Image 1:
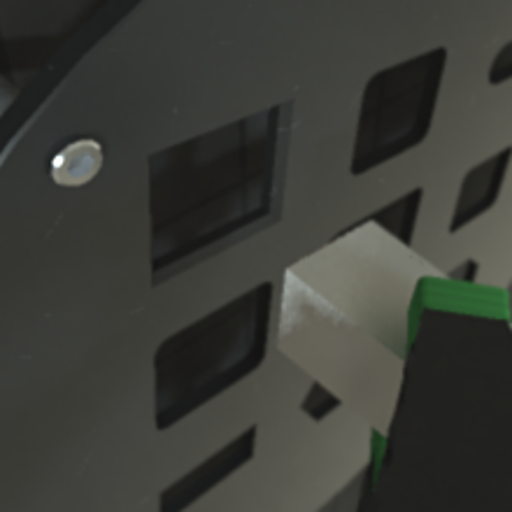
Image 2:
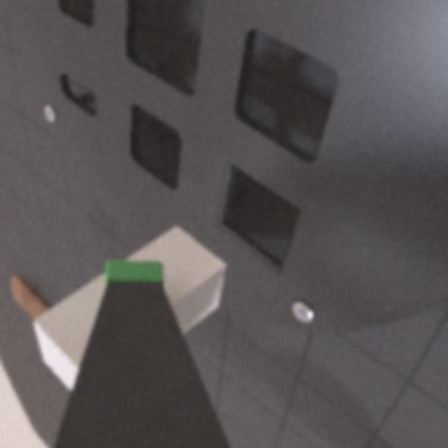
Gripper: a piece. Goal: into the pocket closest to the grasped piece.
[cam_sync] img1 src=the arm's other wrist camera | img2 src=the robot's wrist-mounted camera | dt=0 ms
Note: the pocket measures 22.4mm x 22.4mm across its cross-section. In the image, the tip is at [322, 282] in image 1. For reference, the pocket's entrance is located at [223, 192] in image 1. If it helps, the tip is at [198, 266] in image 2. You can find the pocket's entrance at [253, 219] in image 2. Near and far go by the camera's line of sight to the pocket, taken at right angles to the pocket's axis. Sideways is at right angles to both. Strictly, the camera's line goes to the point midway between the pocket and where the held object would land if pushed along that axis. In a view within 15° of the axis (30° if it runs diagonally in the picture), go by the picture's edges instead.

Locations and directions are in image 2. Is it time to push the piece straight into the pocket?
Yes. It's lined up and straight, so slide it straight in.
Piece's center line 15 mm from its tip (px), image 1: [401, 343]
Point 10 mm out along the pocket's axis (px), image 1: [270, 228]
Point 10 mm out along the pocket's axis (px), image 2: [228, 237]
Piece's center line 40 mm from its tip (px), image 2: [64, 363]
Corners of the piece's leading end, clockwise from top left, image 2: [177, 225], [227, 264], [218, 305], [173, 268]
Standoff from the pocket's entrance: 23 mm
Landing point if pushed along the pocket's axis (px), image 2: [259, 223]
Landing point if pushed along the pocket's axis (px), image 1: [212, 197]
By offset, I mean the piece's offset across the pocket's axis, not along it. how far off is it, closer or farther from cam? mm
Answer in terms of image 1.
closer, 1 mm
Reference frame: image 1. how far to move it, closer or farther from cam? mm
farther, 1 mm
